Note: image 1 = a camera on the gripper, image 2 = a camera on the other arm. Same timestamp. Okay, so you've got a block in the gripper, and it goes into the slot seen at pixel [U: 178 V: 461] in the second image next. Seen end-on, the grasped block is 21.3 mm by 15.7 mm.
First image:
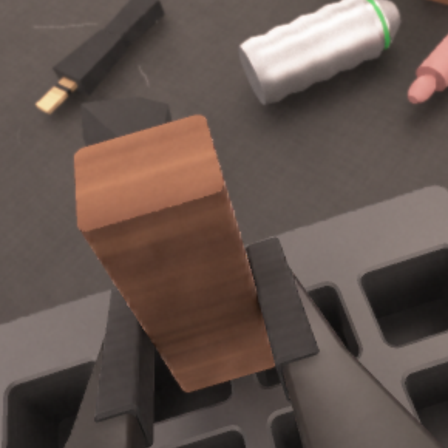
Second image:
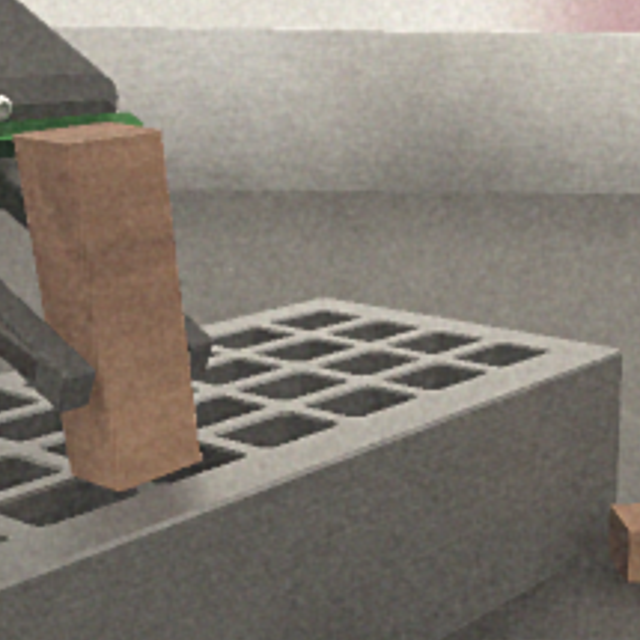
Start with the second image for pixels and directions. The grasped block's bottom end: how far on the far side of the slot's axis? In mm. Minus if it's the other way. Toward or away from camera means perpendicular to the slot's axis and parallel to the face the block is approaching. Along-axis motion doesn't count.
-8.8

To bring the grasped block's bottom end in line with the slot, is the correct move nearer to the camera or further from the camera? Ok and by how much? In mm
further, 8.8 mm

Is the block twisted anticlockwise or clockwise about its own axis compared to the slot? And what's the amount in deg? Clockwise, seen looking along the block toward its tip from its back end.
clockwise, 0.3 degrees

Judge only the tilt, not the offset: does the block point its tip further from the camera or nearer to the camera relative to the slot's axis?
further

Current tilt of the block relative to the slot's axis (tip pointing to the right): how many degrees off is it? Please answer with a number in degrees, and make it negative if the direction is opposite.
0.8

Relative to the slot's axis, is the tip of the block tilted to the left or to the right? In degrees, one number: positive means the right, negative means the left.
0.8

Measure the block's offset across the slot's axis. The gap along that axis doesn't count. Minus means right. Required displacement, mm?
-8.3 mm

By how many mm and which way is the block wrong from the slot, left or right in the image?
8.3 mm left

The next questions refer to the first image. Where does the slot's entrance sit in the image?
(175, 371)

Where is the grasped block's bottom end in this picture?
(222, 343)

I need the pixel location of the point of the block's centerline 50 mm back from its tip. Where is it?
(167, 218)

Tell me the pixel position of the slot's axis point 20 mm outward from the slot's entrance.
(148, 338)

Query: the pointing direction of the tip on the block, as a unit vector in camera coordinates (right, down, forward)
[0.20, 0.70, 0.69]

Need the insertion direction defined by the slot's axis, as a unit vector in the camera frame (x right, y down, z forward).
[0.23, 0.67, 0.71]

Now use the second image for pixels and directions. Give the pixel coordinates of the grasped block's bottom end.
(136, 466)

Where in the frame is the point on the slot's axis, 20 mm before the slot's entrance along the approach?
(168, 366)

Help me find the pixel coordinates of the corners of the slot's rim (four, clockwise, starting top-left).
(107, 467), (192, 440), (248, 455), (164, 484)

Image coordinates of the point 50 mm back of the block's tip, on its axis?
(99, 209)

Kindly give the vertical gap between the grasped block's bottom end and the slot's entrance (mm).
2.4 mm

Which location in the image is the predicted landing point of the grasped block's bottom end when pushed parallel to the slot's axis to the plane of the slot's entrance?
(138, 478)

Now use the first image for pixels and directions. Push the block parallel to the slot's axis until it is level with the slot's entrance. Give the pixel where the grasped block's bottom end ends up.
(225, 347)

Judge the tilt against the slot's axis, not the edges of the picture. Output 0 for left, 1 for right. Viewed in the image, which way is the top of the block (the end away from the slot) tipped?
1

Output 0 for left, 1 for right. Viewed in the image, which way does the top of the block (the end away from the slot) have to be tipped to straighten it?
0
